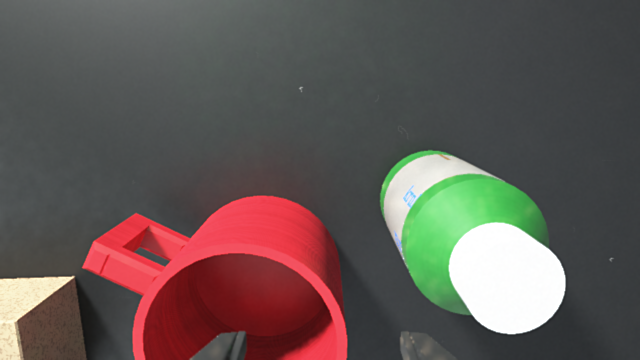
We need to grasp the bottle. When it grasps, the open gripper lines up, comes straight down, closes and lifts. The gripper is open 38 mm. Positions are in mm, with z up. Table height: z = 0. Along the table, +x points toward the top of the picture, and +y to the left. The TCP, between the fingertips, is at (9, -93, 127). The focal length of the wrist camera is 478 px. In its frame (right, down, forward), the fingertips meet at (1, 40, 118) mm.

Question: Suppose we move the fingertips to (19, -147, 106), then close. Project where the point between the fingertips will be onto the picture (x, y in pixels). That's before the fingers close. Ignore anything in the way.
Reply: (511, 269)

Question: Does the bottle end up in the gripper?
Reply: Yes
